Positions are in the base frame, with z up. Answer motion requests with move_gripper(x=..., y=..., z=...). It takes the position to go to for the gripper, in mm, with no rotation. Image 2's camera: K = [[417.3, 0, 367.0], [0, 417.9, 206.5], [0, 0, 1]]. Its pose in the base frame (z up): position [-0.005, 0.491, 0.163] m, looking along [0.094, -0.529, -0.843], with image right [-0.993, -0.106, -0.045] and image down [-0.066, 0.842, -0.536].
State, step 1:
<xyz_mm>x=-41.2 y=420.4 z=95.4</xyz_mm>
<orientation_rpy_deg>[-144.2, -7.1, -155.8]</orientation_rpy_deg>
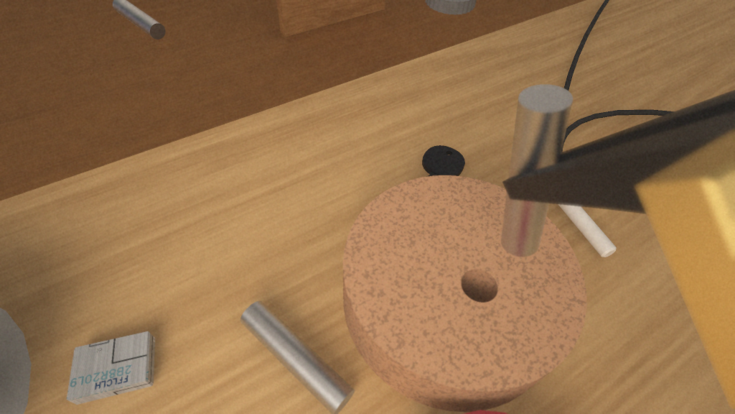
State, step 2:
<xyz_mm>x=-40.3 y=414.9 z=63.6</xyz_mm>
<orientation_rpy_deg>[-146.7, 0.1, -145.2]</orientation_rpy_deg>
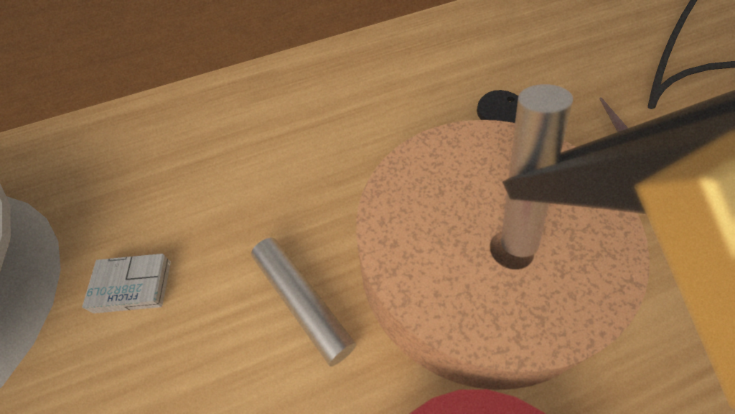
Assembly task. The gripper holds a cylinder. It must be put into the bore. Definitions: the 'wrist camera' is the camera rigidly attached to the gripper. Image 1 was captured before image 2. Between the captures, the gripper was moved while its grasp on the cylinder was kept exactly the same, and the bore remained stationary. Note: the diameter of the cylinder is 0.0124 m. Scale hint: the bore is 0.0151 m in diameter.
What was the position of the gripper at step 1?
x=-41.2 y=420.4 z=95.4
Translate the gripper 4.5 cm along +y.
move_gripper(x=-40.3, y=459.9, z=63.6)
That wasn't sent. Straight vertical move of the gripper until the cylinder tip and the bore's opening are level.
move_gripper(x=-40.3, y=414.9, z=60.2)
